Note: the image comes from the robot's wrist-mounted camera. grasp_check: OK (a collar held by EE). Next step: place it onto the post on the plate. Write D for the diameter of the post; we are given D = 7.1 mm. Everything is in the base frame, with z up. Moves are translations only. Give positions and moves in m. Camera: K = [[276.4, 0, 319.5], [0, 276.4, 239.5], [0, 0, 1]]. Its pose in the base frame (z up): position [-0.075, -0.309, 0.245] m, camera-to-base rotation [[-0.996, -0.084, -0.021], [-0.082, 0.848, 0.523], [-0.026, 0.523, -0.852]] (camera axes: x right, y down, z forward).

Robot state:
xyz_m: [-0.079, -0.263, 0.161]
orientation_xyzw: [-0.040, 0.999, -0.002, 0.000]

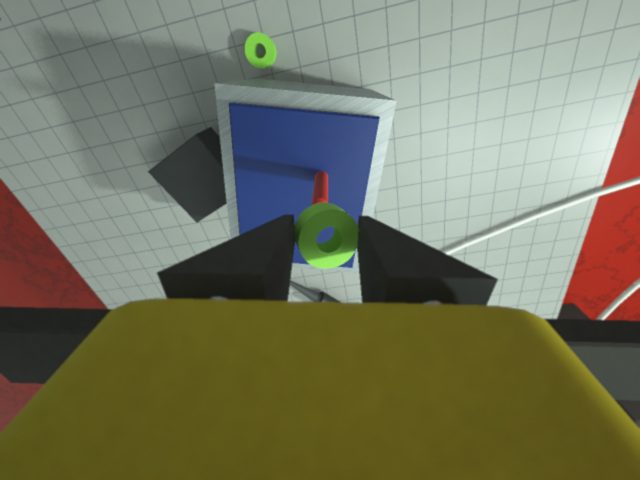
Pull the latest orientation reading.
[-0.040, 0.999, -0.002, 0.000]

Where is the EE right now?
[-0.079, -0.263, 0.161]

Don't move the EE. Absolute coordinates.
[-0.079, -0.263, 0.161]
